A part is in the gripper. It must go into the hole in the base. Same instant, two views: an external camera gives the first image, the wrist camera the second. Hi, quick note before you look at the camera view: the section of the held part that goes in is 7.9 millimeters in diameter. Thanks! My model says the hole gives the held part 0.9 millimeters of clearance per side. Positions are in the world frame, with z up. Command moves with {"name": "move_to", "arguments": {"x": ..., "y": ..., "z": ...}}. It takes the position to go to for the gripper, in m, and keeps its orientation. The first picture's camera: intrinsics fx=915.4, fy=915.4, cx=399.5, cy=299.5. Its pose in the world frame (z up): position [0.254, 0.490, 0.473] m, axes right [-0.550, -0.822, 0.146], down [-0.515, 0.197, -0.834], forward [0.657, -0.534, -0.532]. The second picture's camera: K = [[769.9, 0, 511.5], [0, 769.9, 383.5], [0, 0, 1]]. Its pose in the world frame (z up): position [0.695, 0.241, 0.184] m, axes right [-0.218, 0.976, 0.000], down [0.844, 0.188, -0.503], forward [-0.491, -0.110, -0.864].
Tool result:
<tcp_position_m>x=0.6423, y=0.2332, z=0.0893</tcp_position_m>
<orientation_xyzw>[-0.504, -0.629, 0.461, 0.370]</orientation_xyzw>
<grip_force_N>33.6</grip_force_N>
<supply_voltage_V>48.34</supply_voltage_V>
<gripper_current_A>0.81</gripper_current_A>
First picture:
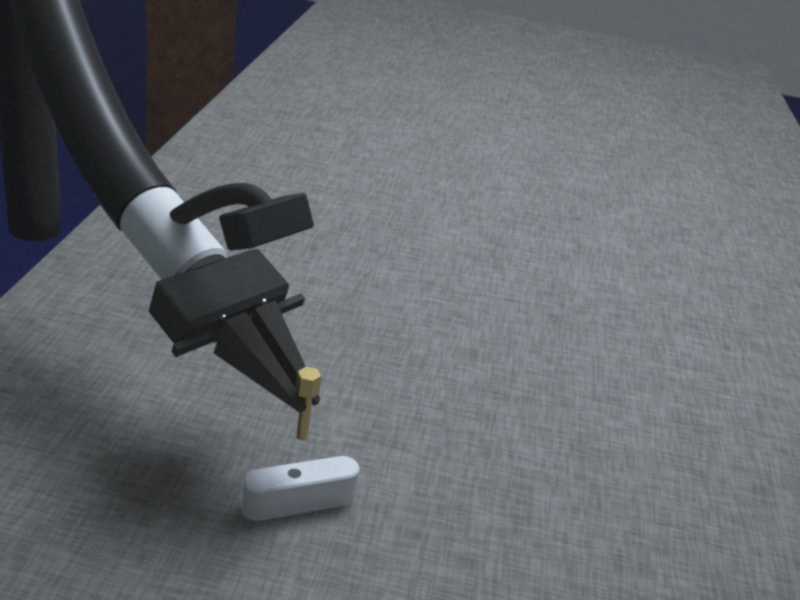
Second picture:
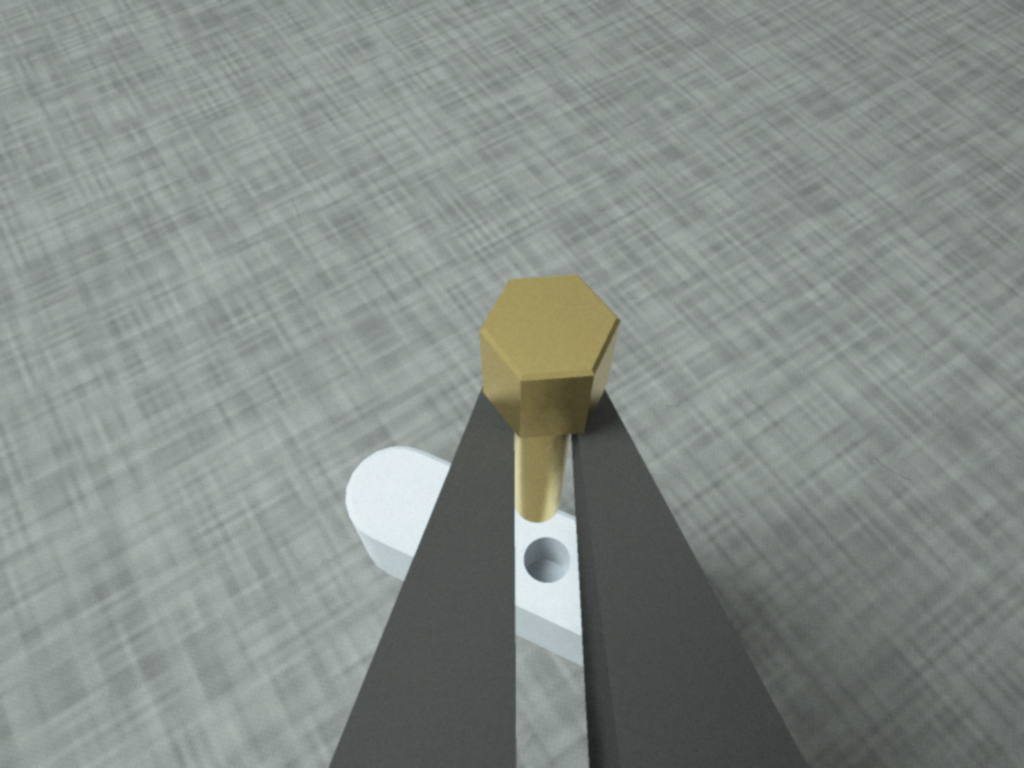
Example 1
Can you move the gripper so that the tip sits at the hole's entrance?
{"name": "move_to", "arguments": {"x": 0.6419, "y": 0.2361, "z": 0.0579}}
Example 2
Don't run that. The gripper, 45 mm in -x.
{"name": "move_to", "arguments": {"x": 0.5973, "y": 0.2332, "z": 0.0893}}
